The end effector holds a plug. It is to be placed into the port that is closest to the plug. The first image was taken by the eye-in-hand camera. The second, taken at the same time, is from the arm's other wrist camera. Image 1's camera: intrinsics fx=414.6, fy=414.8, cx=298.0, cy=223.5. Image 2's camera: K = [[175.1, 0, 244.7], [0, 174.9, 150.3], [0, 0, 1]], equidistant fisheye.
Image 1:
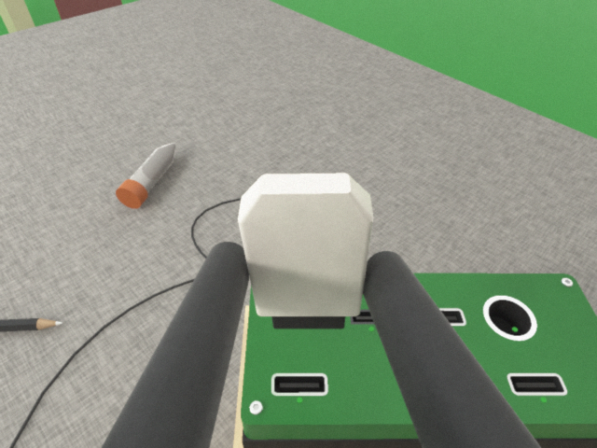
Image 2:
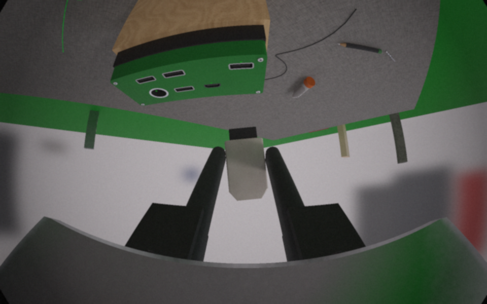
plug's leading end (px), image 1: [308, 319]
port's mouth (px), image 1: [299, 384]
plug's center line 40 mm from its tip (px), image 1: [305, 211]
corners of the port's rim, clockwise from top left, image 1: [274, 376], [324, 376], [325, 392], [273, 392]
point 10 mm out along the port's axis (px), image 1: [300, 373]
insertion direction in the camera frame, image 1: [-0.02, 0.68, 0.73]
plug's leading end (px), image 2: [242, 128]
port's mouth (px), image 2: [241, 66]
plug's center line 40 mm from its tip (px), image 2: [248, 188]
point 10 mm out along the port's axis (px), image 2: [241, 75]
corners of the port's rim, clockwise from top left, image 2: [229, 64], [252, 63], [252, 67], [230, 68]
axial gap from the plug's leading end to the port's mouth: 58 mm
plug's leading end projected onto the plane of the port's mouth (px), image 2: [239, 61]
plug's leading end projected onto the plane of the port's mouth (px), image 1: [302, 401]

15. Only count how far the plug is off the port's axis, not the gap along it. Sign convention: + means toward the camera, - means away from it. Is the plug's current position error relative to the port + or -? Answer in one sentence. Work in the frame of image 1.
The error is +.

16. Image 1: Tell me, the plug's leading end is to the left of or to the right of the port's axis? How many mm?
right, 1 mm

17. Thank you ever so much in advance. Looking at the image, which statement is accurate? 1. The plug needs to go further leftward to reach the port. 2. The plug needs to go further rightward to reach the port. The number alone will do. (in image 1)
1

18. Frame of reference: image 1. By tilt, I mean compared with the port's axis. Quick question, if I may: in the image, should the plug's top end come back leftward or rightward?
It should come back 3.2° rightward.

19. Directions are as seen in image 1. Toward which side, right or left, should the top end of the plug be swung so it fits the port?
right

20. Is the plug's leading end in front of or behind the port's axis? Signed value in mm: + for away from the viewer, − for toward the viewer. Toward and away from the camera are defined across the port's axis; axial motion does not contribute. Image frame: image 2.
-6

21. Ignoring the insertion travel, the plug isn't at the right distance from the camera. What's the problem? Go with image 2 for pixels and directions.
It's too close to the camera.
